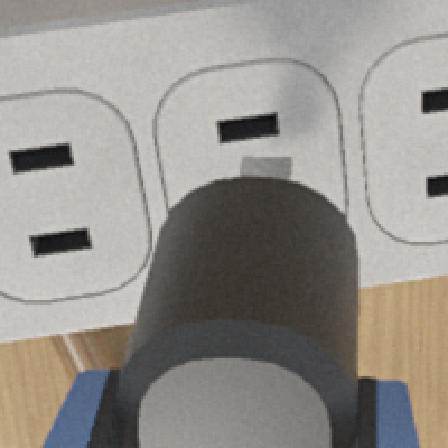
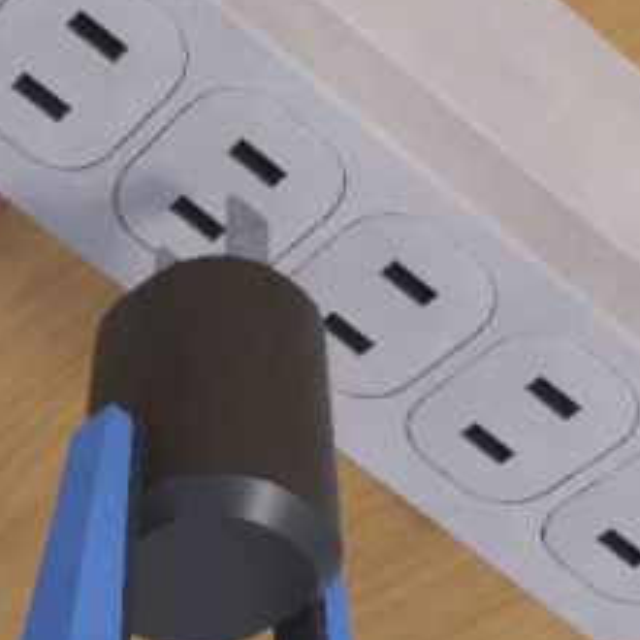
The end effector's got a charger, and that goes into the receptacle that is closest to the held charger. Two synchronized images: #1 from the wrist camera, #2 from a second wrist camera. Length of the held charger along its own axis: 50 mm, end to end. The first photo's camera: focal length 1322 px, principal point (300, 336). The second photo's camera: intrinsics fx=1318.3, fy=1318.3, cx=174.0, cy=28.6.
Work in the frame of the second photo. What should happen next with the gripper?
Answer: Swing the charger's tail end 9 degrees left and 5 degrees toward the camera, pivoting on its leading end. Twist it 6 degrees counterclockwise, as seen from its tail end. Move the charger 0.7 mm right. Then guide it straight in.
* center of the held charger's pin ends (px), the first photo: (267, 205)
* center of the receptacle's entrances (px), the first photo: (253, 171)
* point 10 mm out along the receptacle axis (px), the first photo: (261, 204)
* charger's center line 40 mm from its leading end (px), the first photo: (243, 387)
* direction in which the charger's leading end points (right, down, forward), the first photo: [0.04, -0.55, 0.83]
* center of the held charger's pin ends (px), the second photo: (211, 233)
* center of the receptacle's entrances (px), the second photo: (226, 191)
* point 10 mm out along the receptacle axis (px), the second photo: (216, 234)
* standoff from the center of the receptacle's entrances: 10.6 mm
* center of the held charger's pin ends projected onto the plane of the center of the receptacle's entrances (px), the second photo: (222, 188)
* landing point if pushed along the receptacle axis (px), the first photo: (259, 170)

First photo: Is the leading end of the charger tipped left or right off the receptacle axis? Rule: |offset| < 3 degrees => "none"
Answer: right

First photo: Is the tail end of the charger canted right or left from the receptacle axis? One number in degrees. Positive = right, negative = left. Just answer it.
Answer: -10
